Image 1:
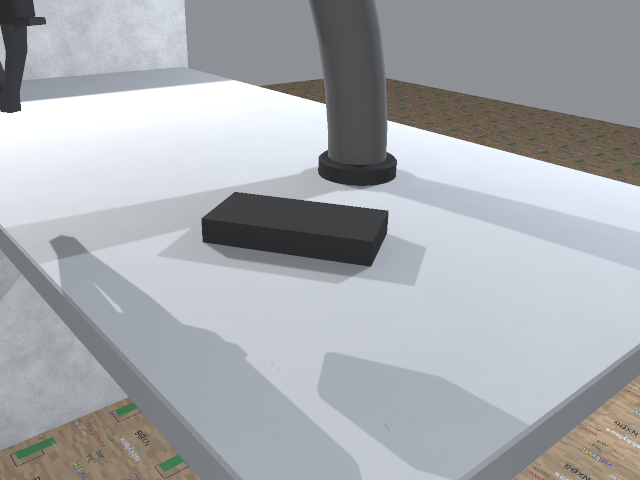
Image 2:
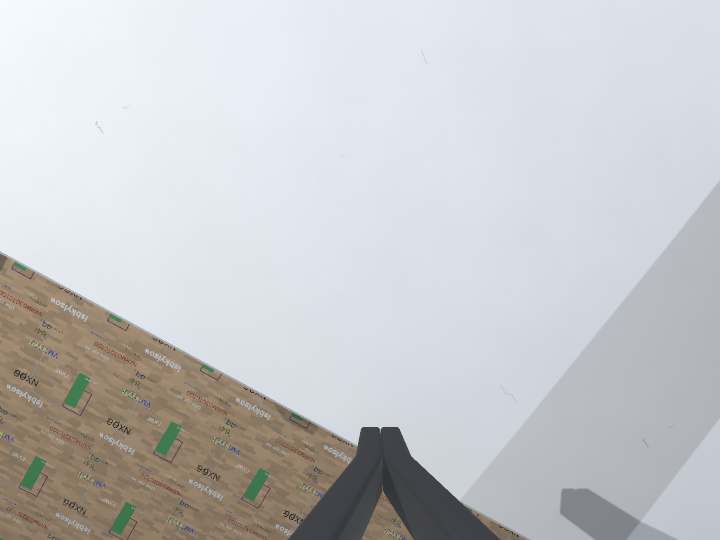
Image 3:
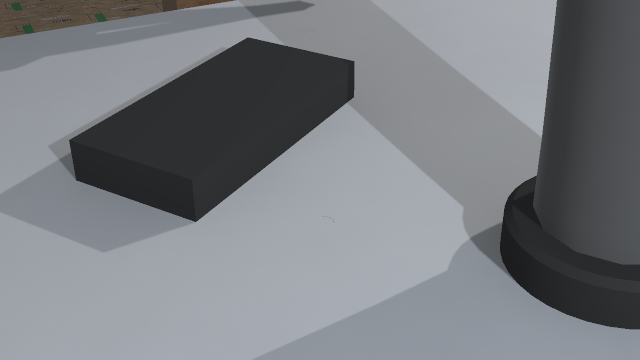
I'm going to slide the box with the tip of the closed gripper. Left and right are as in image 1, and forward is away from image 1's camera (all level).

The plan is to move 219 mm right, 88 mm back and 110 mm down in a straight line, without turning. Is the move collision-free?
No
